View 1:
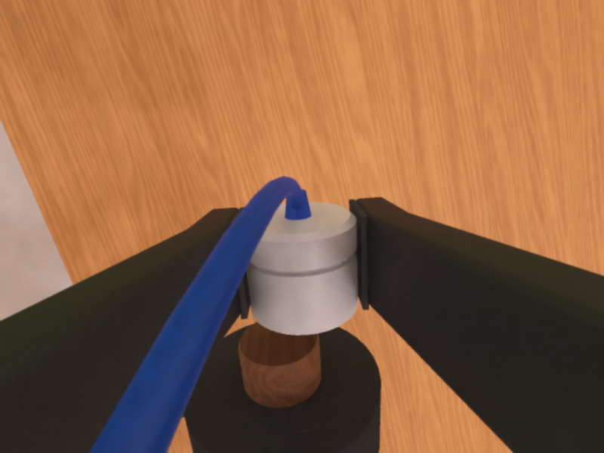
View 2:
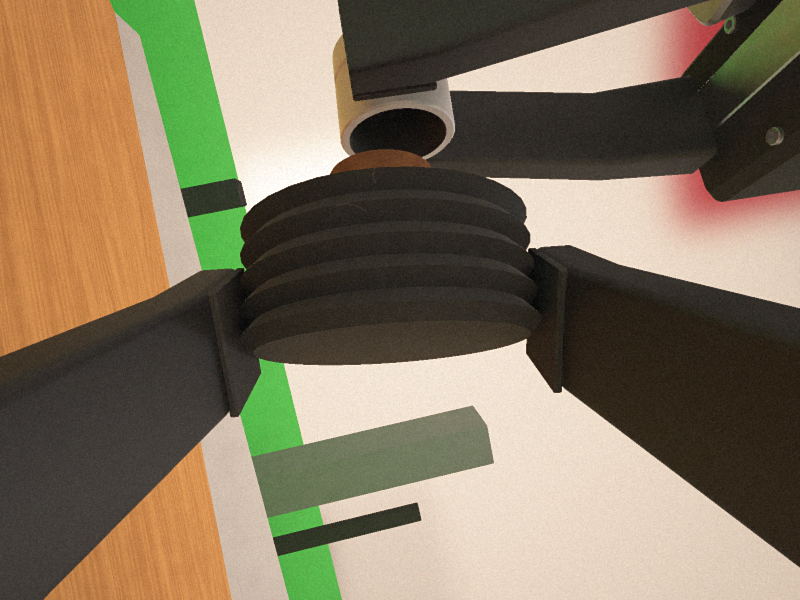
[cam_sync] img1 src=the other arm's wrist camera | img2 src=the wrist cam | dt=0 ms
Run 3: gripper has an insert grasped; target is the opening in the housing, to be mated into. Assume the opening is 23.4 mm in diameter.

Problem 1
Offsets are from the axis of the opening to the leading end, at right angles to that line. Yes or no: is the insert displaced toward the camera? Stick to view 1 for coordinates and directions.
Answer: No

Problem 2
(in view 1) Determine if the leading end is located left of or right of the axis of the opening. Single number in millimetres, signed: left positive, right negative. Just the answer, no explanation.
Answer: 8

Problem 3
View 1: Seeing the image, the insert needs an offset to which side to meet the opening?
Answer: The right

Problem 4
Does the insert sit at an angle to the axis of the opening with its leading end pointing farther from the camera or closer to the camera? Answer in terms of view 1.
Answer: closer

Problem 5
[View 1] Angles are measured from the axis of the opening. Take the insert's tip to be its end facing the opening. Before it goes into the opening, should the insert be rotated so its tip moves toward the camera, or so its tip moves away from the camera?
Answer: It should be rotated so its tip moves away from the camera.
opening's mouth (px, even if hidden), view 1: (304, 303)
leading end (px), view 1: (278, 338)
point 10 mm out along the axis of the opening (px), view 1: (306, 336)
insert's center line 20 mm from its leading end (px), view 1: (284, 391)
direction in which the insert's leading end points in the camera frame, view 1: [-0.06, -0.93, -0.37]
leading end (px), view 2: (381, 176)
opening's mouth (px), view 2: (398, 138)
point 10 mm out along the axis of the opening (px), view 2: (403, 176)
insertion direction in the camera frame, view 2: [-0.12, -0.97, 0.23]
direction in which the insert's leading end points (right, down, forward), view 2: [-0.07, -0.97, 0.23]
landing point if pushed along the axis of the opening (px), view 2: (374, 120)
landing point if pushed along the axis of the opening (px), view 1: (274, 295)
